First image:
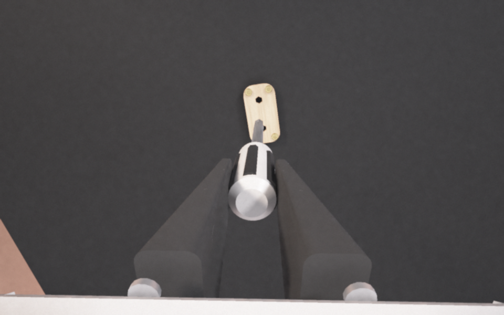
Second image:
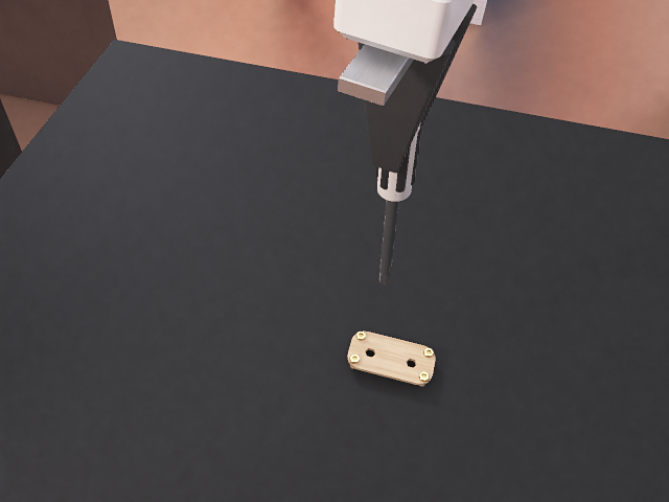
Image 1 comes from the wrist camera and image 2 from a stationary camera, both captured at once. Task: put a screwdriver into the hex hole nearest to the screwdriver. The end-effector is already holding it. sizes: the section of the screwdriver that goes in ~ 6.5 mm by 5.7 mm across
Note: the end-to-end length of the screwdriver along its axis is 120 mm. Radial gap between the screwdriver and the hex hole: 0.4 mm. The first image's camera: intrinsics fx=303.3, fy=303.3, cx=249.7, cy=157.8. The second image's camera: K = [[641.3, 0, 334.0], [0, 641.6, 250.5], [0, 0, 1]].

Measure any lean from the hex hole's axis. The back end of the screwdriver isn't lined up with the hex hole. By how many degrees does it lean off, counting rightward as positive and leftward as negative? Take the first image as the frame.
-2°
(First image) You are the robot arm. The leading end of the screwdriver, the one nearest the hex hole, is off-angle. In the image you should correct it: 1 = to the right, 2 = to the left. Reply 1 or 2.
2
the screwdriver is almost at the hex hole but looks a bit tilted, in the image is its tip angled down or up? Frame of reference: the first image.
its tip is angled down.
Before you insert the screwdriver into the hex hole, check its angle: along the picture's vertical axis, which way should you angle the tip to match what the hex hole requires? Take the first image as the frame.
Up
